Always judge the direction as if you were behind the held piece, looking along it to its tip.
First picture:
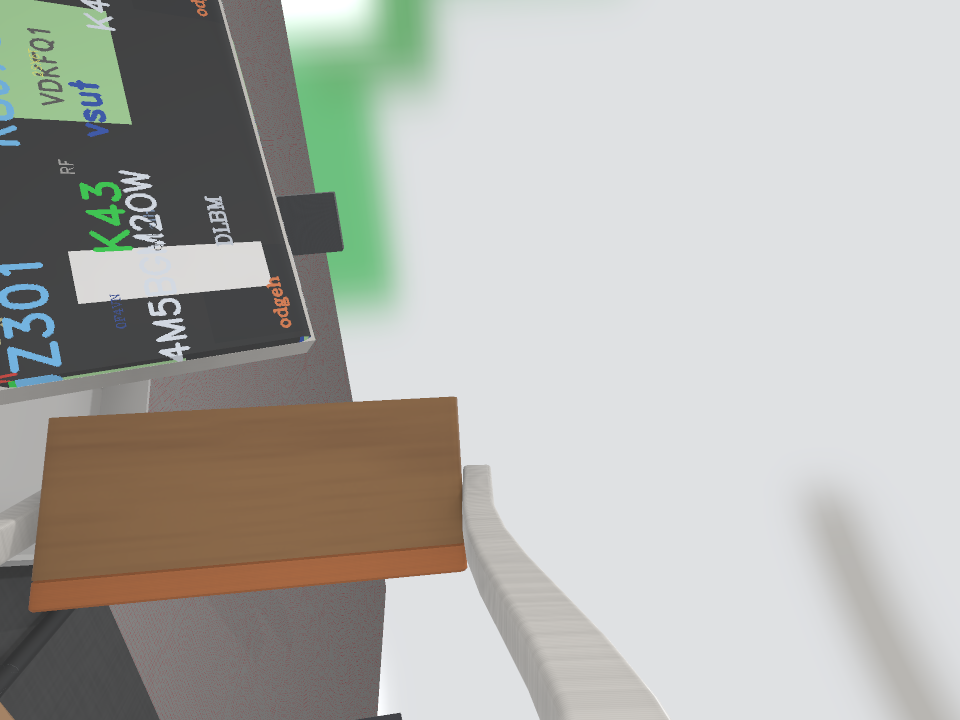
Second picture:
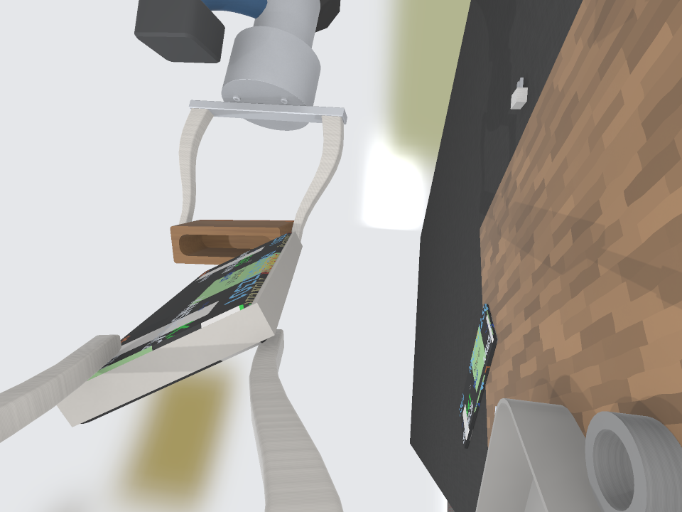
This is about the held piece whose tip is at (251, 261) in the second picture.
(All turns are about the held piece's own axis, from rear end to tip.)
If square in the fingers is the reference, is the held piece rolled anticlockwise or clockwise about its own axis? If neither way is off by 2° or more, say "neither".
Anticlockwise
